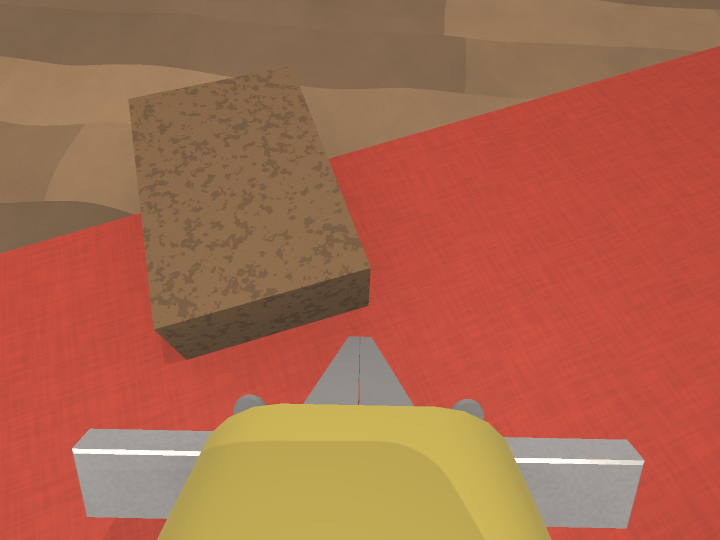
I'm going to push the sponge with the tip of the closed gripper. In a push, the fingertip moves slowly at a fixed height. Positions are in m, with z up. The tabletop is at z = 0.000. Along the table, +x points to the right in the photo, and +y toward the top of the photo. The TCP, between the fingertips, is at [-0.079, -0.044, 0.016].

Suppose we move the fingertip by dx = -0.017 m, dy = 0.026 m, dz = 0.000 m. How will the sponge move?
It slides along with almost no turn.

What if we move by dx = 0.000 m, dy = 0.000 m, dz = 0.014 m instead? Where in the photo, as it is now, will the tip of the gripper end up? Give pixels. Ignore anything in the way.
[360, 329]

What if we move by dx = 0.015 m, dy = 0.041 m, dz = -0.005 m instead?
[406, 233]
